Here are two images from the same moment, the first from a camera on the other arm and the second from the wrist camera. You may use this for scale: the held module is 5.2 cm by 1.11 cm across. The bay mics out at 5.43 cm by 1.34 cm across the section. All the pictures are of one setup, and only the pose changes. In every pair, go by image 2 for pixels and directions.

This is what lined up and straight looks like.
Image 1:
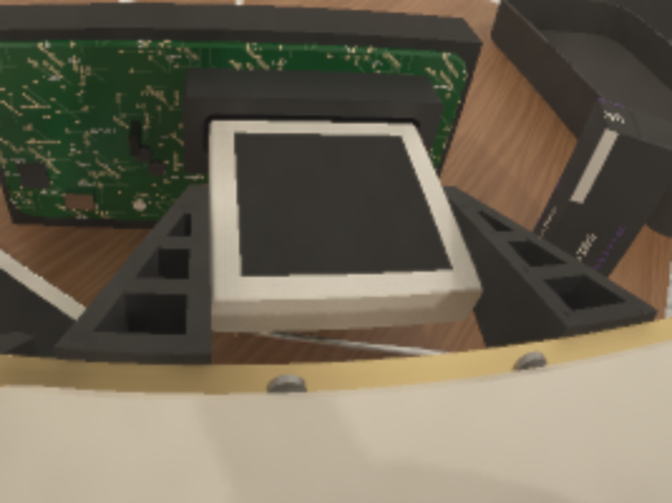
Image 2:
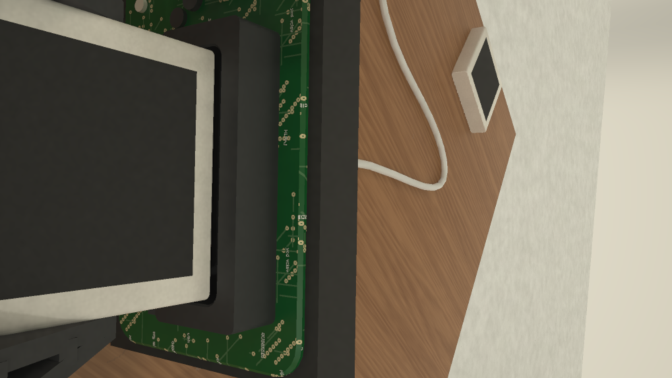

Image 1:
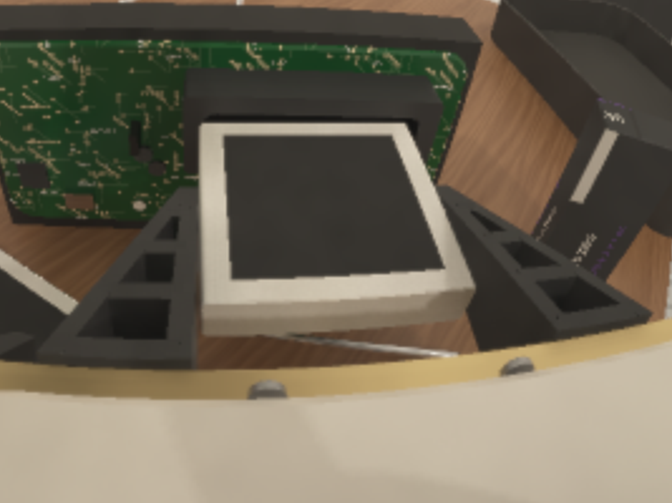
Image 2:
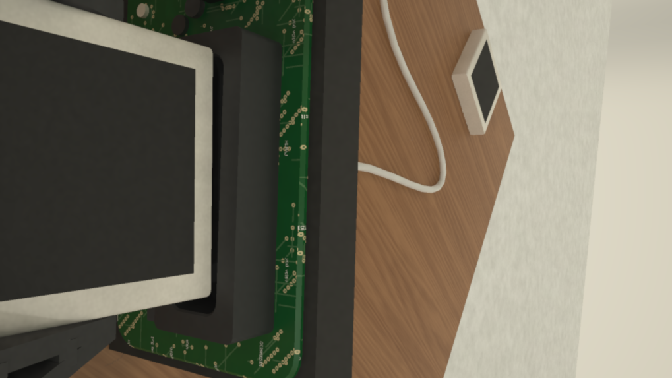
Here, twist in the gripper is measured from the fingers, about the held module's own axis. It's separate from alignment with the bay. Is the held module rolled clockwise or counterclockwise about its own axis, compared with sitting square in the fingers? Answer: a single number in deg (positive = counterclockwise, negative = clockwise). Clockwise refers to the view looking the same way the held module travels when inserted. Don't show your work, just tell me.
0

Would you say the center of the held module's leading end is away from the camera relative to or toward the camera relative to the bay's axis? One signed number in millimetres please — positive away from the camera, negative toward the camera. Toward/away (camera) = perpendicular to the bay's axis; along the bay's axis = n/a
0.0

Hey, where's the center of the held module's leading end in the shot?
[194, 172]

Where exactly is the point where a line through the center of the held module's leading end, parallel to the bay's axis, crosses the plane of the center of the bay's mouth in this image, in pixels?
[196, 172]

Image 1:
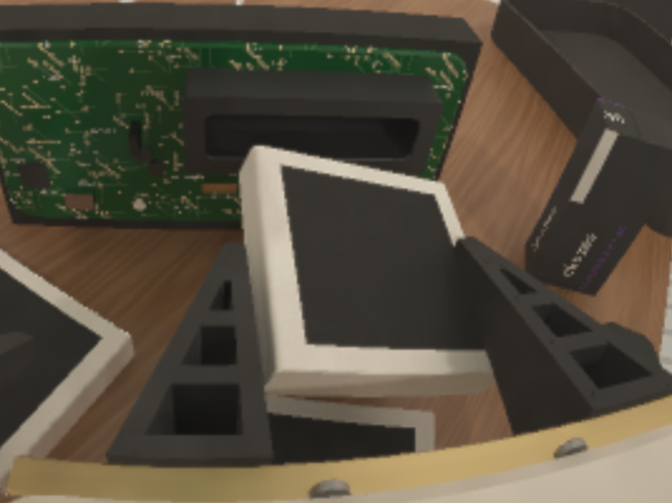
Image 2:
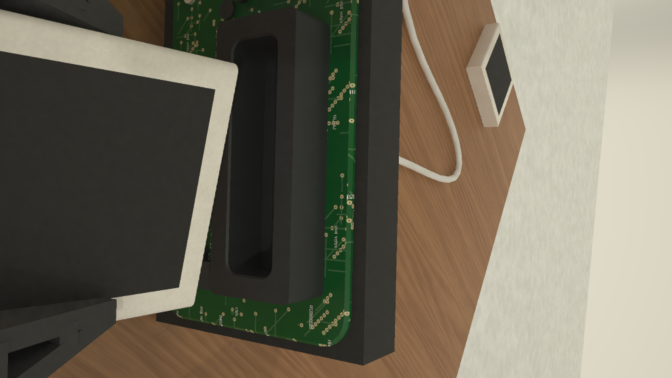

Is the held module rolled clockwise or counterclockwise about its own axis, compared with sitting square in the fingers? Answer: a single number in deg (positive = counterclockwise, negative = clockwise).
-16

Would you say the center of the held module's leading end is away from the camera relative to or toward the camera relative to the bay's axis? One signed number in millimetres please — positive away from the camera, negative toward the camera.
1.9

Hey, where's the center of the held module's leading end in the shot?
[200, 184]

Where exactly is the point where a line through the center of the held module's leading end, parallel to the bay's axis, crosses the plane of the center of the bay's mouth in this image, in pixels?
[242, 186]

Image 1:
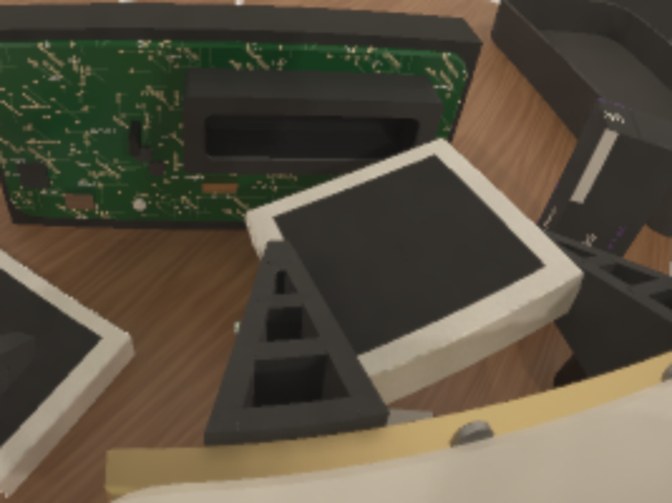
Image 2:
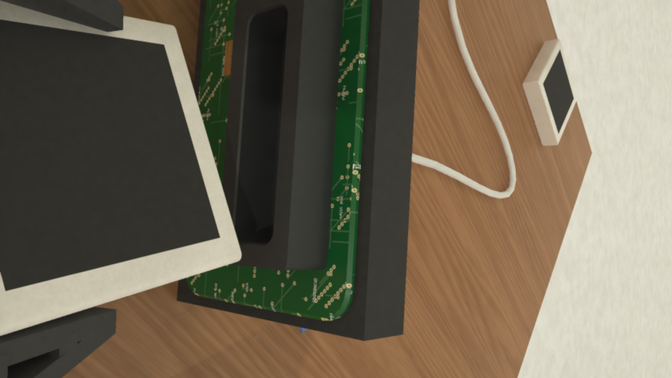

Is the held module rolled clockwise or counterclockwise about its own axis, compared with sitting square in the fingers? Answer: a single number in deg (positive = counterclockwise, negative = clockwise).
17

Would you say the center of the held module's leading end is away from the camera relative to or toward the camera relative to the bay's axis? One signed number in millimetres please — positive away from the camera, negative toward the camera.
2.4

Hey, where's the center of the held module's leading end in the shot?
[191, 148]

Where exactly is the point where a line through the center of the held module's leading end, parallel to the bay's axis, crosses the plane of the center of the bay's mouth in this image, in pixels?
[245, 157]

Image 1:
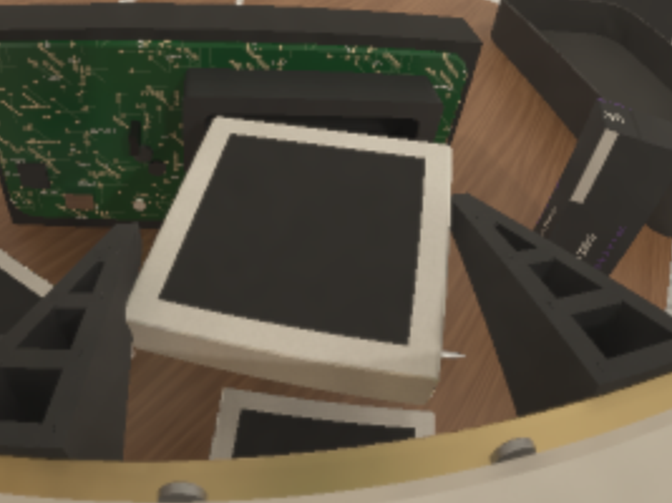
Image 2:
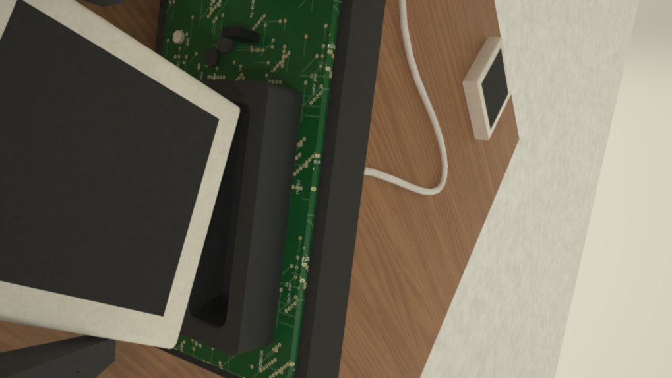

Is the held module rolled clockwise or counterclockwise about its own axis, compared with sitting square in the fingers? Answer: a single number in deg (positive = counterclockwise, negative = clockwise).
1

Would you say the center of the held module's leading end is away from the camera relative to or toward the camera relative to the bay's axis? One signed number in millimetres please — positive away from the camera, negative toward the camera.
-10.2

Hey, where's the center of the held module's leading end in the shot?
[193, 219]

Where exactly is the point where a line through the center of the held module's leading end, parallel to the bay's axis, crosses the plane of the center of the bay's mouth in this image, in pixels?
[247, 218]

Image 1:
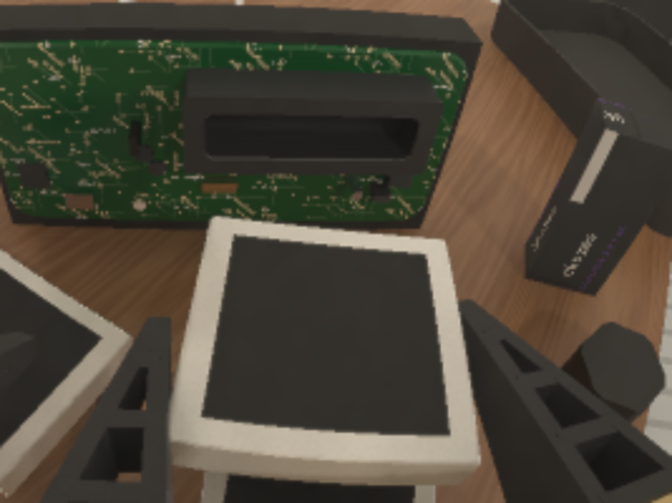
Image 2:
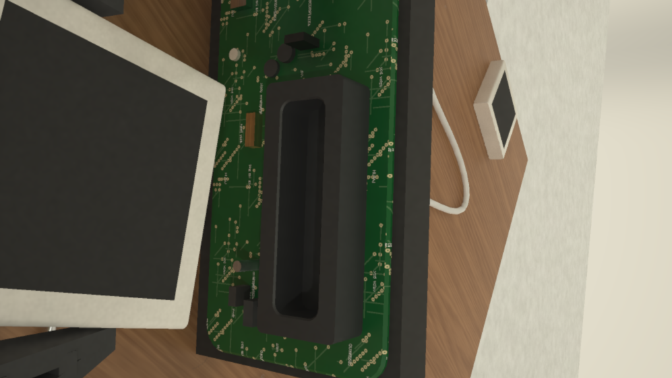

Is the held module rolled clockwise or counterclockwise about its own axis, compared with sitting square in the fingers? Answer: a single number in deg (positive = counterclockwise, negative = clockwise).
0

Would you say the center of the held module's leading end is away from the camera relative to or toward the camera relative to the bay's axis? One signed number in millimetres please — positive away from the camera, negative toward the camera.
6.8

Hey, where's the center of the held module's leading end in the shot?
[189, 201]

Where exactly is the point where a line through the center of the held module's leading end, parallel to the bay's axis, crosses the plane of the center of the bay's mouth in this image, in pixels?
[277, 206]
